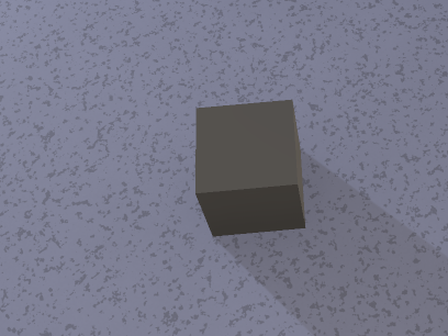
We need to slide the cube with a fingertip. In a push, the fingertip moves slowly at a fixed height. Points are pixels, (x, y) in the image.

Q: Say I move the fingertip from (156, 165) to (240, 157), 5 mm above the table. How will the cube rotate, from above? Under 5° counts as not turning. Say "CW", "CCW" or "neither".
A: CW
